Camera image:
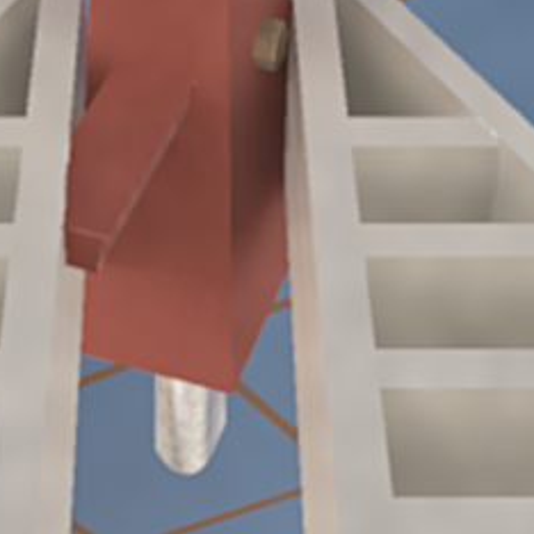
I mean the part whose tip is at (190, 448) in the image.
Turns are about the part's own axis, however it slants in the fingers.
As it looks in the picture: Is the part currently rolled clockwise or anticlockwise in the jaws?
Clockwise

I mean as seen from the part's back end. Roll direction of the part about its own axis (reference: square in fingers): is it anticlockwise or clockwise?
Clockwise
